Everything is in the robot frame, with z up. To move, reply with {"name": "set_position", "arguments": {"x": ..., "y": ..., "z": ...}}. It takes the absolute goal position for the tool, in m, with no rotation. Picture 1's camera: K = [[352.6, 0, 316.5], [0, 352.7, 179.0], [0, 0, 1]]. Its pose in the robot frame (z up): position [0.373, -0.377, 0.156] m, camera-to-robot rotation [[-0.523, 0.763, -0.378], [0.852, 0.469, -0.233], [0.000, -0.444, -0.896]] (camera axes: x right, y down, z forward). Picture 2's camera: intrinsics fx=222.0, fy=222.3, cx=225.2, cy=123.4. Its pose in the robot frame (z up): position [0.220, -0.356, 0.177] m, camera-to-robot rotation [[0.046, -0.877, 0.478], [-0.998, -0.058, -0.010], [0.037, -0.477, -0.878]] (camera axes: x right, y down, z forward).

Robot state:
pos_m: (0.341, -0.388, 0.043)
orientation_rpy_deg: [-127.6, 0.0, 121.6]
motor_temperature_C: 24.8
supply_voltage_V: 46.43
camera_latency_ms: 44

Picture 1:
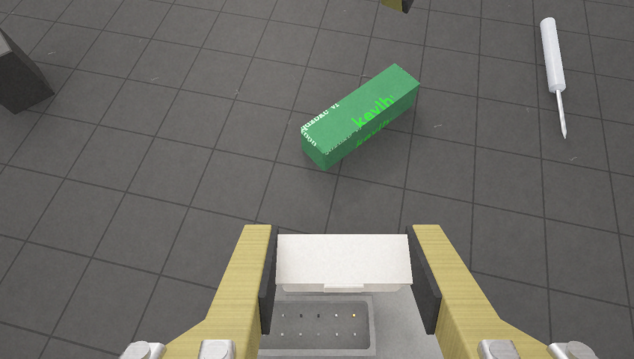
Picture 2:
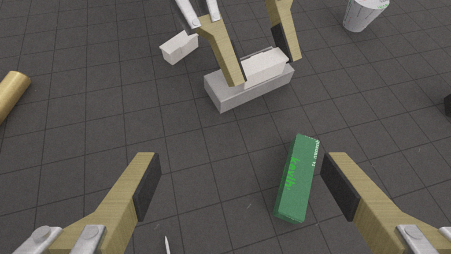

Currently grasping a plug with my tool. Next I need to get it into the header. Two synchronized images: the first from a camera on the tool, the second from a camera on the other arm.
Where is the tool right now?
(0.341, -0.388, 0.043)
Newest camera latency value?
44 ms
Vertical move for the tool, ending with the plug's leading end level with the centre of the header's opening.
{"name": "set_position", "arguments": {"x": 0.341, "y": -0.388, "z": 0.040}}
